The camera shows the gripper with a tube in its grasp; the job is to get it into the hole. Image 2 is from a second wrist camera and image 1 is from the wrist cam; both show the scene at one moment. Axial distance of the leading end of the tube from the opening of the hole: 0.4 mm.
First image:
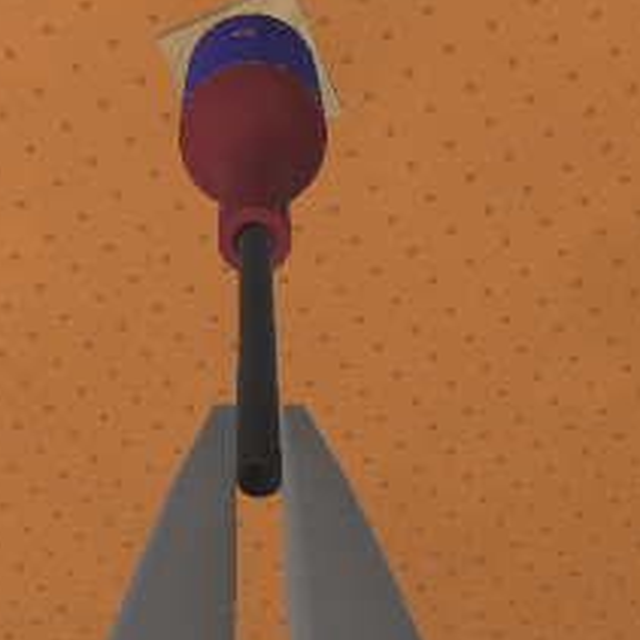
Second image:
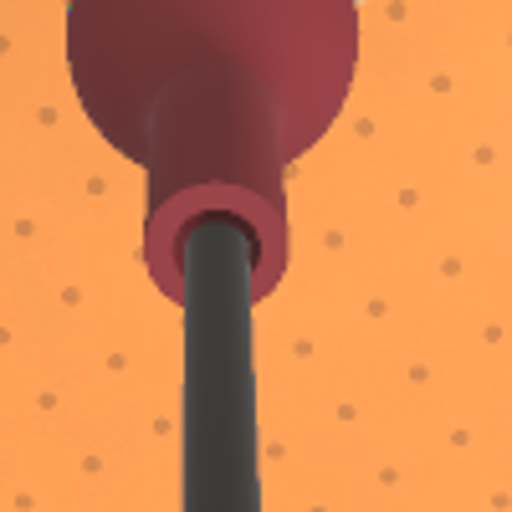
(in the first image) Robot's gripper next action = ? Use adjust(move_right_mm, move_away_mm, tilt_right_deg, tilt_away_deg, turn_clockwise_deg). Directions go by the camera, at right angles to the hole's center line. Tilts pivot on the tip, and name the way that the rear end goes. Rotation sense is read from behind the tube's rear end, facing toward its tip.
adjust(0.0, 0.0, 0, 0, 0)
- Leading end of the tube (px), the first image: x=254, y=242
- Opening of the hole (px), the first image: x=254, y=241
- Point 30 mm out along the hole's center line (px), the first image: x=256, y=320
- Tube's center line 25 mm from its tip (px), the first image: x=256, y=306
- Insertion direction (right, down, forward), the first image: [0.00, -0.46, 0.89]
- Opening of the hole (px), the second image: x=216, y=249
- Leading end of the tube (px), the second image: x=216, y=251
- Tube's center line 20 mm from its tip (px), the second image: x=218, y=351
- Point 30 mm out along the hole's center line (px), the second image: x=219, y=406
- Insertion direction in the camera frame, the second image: [0.00, -0.46, 0.89]
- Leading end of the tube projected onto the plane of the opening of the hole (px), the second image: x=216, y=249
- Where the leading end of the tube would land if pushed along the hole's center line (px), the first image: x=254, y=241
